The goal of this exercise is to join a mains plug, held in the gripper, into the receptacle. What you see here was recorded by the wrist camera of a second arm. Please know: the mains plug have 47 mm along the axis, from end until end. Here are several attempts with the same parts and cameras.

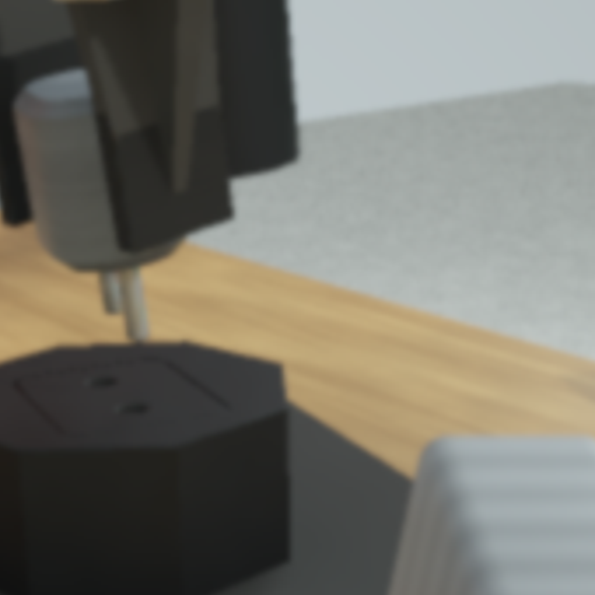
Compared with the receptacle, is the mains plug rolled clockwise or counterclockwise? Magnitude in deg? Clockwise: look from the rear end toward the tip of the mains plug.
5.2 degrees clockwise

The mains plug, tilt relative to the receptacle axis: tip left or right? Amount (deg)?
5.9 degrees right

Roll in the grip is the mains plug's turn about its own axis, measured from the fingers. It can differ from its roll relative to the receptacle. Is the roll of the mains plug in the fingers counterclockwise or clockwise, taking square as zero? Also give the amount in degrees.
18.9 degrees clockwise

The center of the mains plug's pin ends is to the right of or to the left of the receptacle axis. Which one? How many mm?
3 mm right

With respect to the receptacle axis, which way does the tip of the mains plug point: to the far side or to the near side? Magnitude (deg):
2.6 degrees to the far side
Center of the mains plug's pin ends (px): x=126, y=324
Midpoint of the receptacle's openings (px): x=116, y=394
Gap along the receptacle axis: 12 mm

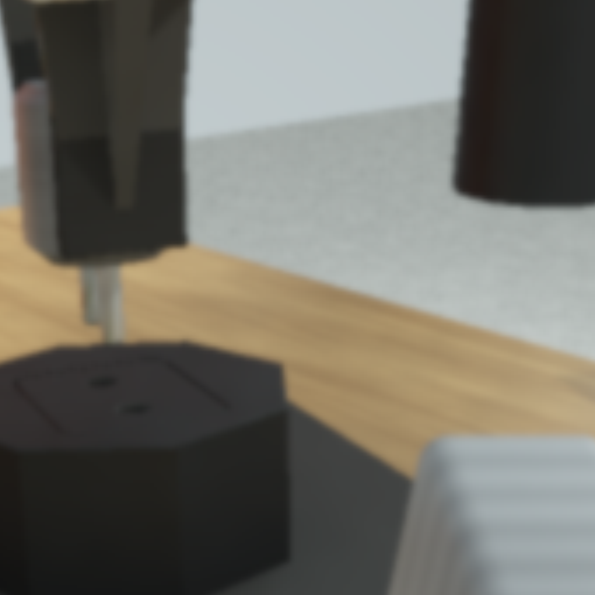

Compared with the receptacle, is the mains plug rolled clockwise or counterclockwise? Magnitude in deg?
6.6 degrees clockwise

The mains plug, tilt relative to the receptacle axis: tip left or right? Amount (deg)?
0.4 degrees right

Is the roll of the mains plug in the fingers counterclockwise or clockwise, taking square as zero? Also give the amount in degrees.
0.0 degrees

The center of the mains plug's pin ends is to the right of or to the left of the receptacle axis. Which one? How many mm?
2 mm left

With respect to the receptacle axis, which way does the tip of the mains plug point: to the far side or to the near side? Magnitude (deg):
3.1 degrees to the near side
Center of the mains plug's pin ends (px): x=103, y=332
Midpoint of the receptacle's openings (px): x=116, y=394
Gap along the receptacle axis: 13 mm
